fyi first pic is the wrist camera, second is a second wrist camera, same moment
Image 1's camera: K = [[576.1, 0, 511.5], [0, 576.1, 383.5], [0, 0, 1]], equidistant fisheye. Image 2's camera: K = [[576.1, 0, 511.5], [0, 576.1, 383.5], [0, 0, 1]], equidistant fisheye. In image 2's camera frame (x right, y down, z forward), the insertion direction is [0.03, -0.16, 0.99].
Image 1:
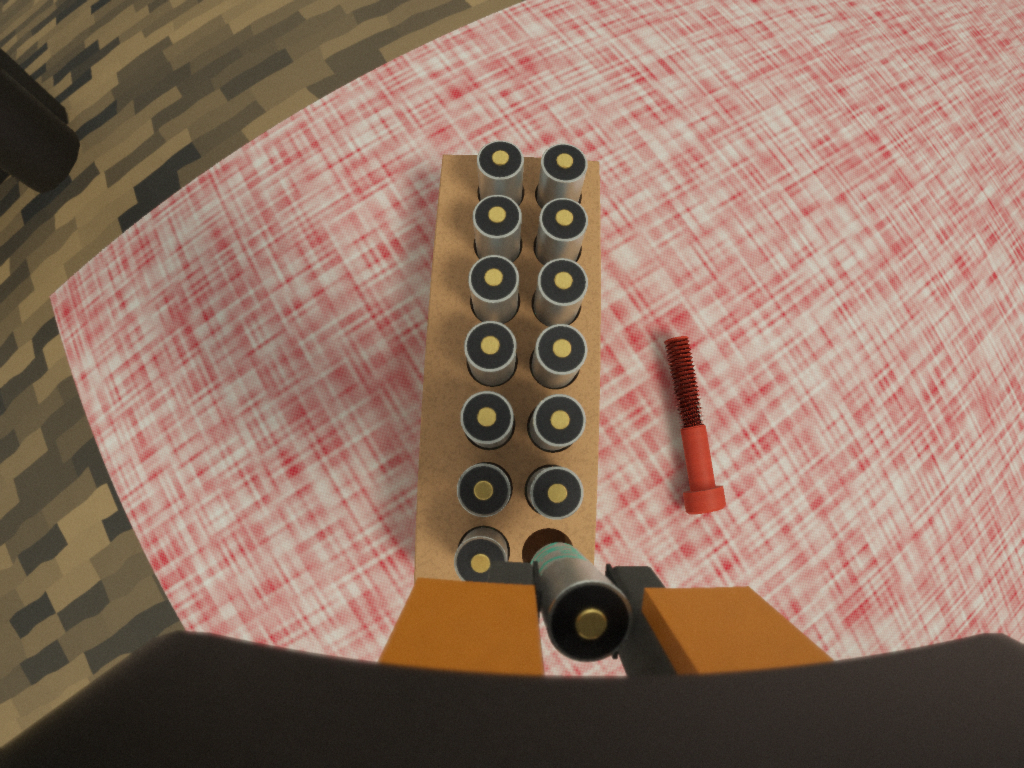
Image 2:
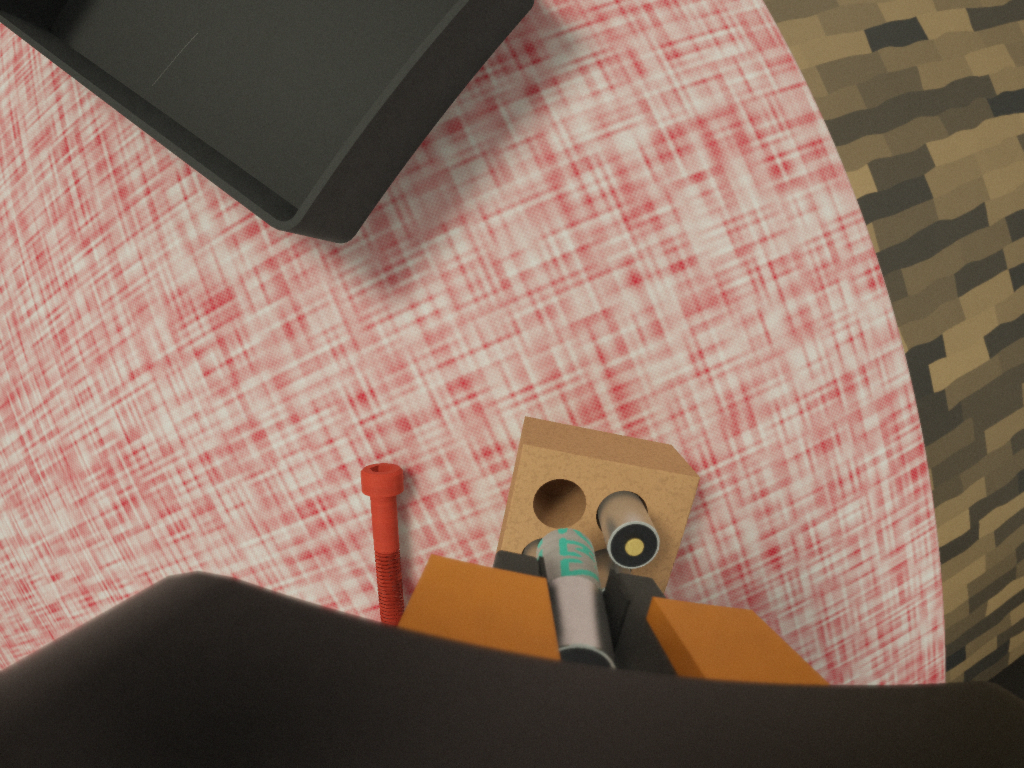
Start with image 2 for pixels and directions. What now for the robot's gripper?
It's lined up and straight, so push it straight in.
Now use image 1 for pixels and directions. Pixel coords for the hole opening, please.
(548, 554)
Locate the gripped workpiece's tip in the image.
(557, 570)
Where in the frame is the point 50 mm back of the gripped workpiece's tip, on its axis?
(590, 622)
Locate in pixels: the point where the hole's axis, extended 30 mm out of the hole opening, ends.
(556, 570)
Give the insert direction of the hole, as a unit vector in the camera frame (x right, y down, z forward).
[-0.01, 0.15, 0.99]
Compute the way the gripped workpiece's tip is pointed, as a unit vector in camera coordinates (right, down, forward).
[-0.03, 0.15, 0.99]
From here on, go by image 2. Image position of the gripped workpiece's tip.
(565, 554)
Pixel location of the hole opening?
(559, 504)
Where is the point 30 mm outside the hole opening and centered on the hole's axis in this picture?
(564, 546)
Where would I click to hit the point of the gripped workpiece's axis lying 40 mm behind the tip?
(572, 645)
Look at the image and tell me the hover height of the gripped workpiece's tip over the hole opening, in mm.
33.1 mm
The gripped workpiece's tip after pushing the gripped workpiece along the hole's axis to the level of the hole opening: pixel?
(559, 505)
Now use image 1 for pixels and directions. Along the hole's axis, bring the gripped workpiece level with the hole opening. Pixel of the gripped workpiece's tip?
(548, 552)
